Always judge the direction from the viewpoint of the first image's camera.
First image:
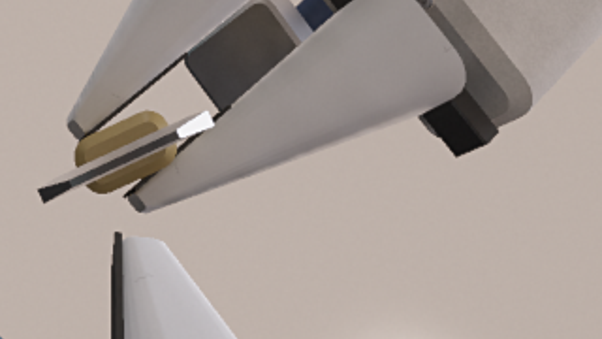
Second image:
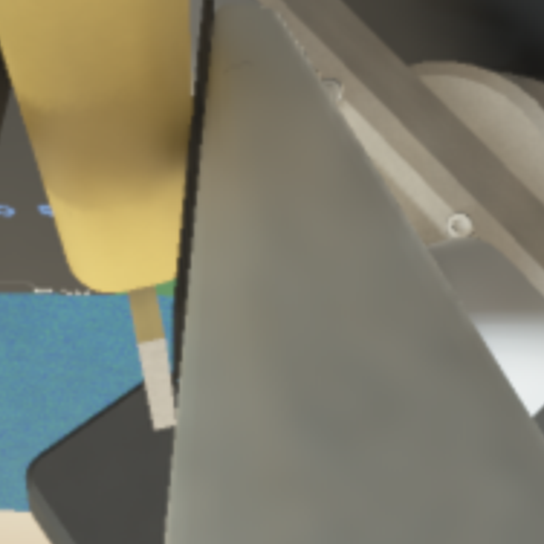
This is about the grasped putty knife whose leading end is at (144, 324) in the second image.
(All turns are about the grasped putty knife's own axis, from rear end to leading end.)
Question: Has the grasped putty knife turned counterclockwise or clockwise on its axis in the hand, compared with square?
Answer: clockwise

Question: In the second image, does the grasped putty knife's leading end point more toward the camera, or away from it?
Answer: away
